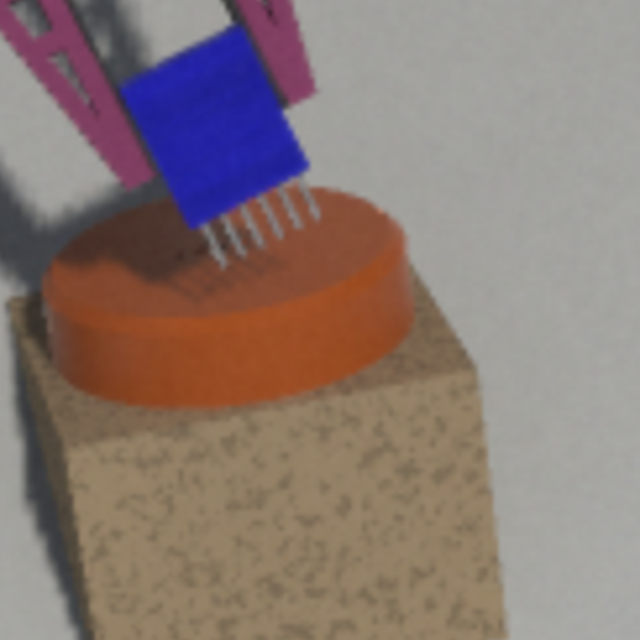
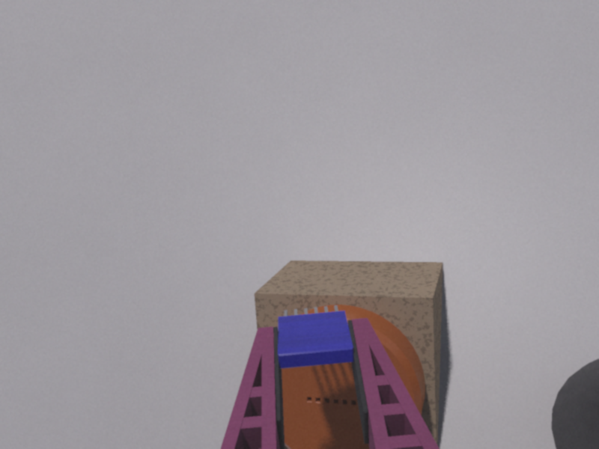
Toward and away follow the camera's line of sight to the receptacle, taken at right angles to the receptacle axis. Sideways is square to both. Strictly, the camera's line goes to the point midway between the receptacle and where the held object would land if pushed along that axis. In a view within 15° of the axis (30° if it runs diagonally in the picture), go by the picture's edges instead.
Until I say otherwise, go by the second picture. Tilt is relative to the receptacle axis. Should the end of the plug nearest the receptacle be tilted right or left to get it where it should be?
right

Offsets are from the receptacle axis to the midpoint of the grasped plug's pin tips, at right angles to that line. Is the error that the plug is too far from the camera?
No

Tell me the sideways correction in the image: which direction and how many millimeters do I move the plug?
Right, 17 mm

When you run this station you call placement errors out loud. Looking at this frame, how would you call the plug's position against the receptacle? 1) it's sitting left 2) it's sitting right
1
